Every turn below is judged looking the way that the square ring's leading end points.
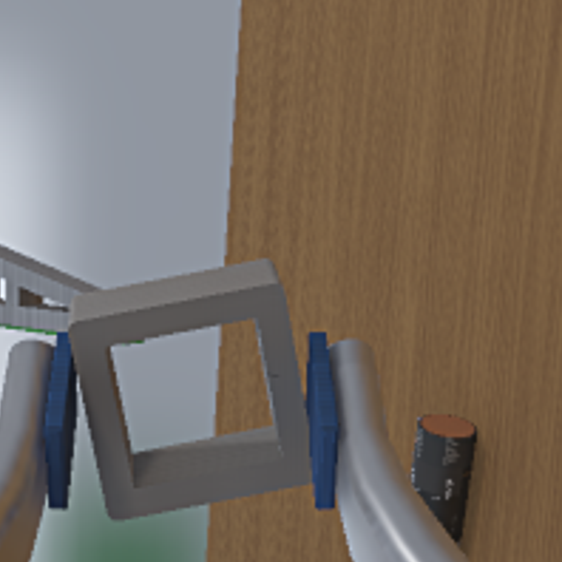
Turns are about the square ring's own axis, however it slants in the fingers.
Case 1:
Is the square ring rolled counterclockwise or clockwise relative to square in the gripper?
counterclockwise
